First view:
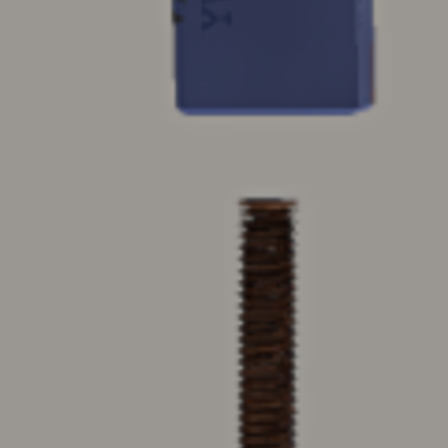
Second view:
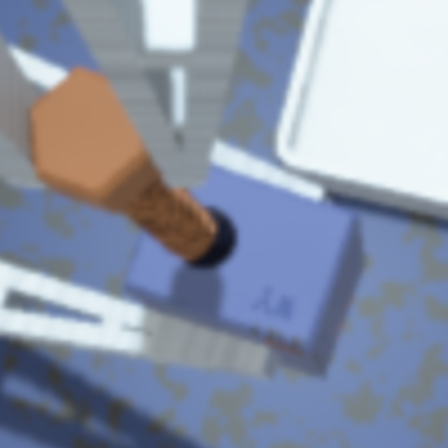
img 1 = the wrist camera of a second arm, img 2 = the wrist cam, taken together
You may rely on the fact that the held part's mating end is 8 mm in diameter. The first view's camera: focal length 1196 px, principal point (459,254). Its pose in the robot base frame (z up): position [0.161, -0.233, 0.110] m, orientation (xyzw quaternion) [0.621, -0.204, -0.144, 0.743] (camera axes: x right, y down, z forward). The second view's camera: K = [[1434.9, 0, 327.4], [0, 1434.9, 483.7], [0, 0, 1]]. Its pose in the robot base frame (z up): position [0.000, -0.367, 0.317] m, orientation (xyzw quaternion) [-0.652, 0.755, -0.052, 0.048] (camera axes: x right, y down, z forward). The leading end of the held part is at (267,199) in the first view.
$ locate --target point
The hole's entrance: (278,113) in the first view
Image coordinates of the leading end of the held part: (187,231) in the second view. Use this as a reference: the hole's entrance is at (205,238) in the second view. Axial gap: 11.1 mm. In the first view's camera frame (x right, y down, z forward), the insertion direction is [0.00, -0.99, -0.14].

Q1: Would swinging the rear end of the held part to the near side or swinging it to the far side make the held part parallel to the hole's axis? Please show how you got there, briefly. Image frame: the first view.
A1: Tip at (267,199)
30 mm back along its center line: (267,428)
If it were straight, that would be at (272,425)
The difference has a component of 3.0 px to the near side
At about 2.15 px/mm, that's 3.0 / 2.15 = 1.4 mm
Its rear end leans asin(1.4 / 30) = 3° that way, so its tip points to the far side
So: far side

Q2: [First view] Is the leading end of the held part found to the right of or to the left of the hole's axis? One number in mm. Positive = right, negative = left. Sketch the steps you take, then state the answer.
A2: Tip at (267,199), hole at (278,113)
Gap along the axis ≈ 11.1 mm
Pushed straight in, it lands at (266,113)
Its miss has a component of 12.7 px left
Scale that way ≈ 7.92 px/mm
Offset = 12.7 / 7.92 = 1.6 mm
So: -1.6
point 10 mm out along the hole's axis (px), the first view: (280,191)
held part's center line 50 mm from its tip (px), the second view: (92,137)
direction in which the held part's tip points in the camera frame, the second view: [0.10, 0.02, 0.99]
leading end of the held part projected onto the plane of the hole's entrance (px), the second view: (198,246)
